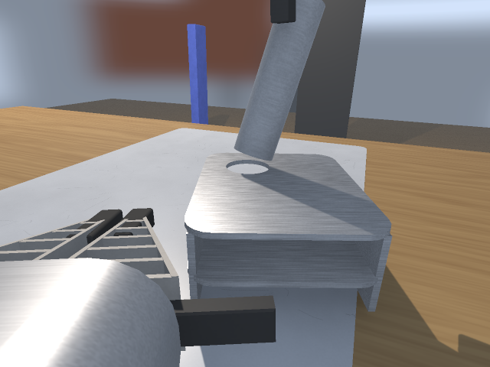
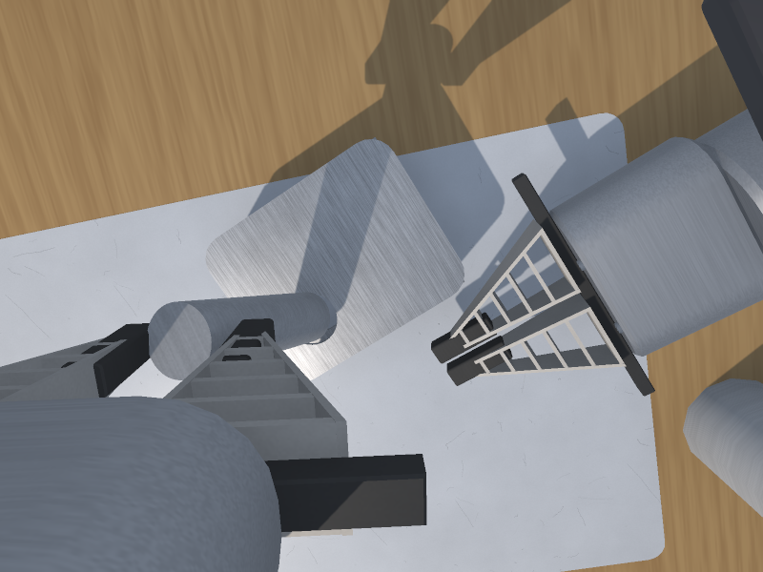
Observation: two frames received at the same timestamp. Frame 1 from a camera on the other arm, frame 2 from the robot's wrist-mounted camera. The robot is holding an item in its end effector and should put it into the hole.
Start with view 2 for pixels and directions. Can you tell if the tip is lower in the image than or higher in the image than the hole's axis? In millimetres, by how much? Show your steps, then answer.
Tip at (307, 317), hole at (310, 319)
Gap along the axis ≈ 8.3 mm
Pushed straight in, it lands at (310, 312)
Its miss has a component of 6.8 px toward the top of the picture
Scale that way ≈ 2.02 px/mm
Offset = 6.8 / 2.02 = 3.4 mm
=> higher, 3.4 mm

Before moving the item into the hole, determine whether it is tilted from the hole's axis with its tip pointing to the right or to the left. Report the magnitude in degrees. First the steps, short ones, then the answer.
Tip at (307, 317)
50 mm back along its center line: (244, 328)
If it were straight, that would be at (280, 354)
The difference has a component of 36.9 px to the left
At about 2.76 px/mm, that's 36.9 / 2.76 = 13.4 mm
Its back end leans asin(13.4 / 50) = 16° that way, so its tip points to the right
=> right, 16 deg

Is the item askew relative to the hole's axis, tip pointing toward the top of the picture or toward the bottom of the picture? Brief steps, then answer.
Tip at (307, 317)
50 mm back along its center line: (244, 328)
If it were straight, that would be at (280, 354)
The difference has a component of 23.0 px toward the top of the picture
At about 2.67 px/mm, that's 23.0 / 2.67 = 8.6 mm
Its back end leans asin(8.6 / 50) = 10° that way, so its tip points toward the bottom of the picture
=> down

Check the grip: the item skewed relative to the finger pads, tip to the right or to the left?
right
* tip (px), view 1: (253, 153)
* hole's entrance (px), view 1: (247, 166)
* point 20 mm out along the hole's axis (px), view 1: (248, 133)
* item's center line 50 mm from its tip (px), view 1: (282, 66)
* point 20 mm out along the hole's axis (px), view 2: (302, 331)
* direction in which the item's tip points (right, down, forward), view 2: [0.31, -0.01, 0.95]
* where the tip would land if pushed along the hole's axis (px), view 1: (252, 167)

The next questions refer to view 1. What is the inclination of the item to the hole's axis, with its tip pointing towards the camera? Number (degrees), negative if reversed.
8

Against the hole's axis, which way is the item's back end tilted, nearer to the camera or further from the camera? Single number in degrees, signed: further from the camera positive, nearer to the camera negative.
8
